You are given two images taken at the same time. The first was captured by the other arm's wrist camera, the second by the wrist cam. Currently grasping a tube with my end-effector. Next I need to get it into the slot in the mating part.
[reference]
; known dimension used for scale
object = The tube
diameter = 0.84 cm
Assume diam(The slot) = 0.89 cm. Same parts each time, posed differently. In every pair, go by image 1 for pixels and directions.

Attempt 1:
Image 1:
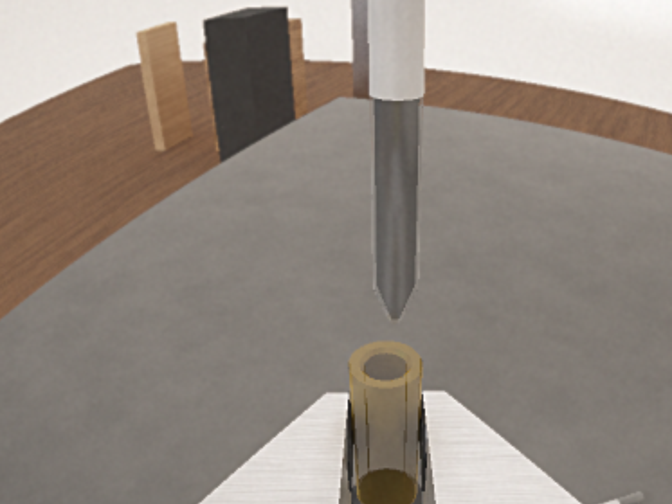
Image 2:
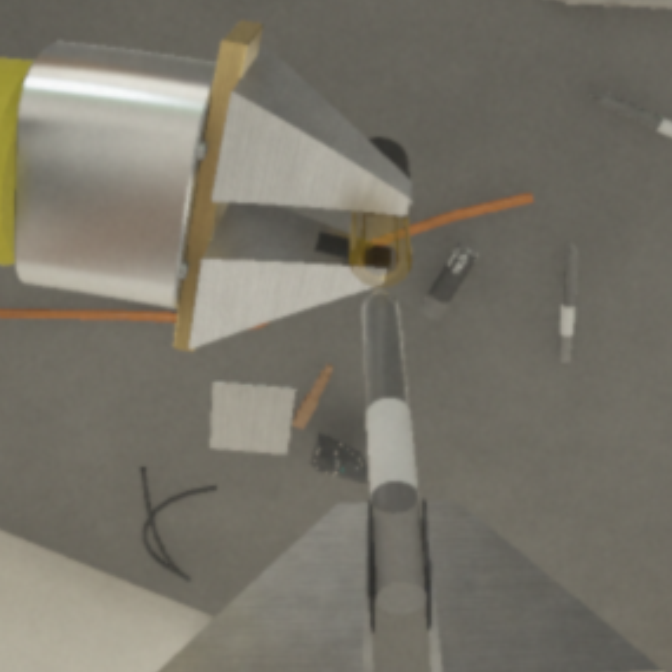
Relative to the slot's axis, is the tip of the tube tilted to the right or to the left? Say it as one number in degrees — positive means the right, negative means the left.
-1

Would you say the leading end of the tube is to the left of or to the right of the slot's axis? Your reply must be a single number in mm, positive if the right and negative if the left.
2.0

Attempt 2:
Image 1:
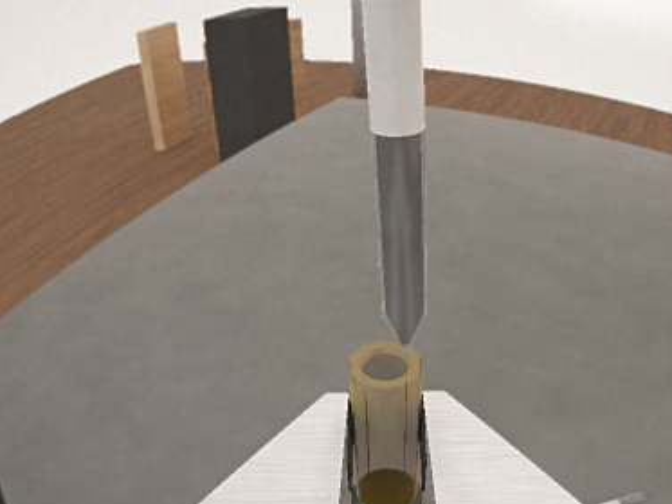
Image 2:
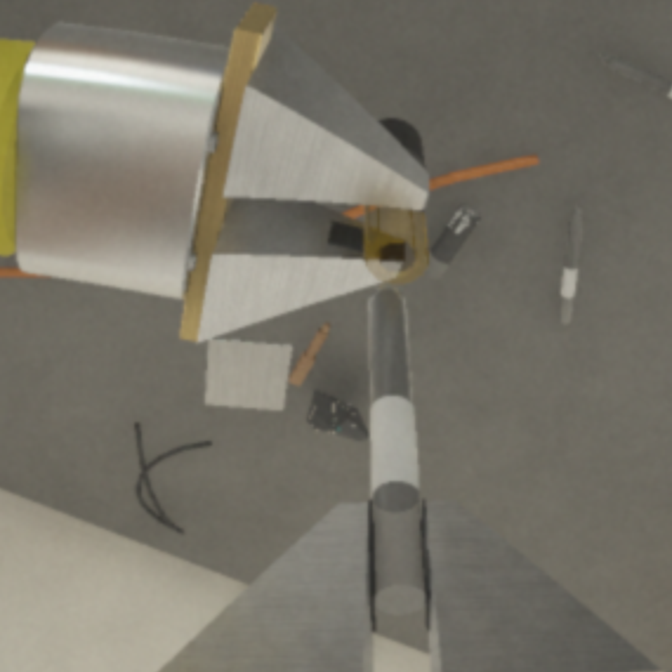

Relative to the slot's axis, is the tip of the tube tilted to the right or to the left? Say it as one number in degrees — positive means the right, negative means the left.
2

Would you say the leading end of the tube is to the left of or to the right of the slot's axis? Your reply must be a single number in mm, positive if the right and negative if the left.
4.0
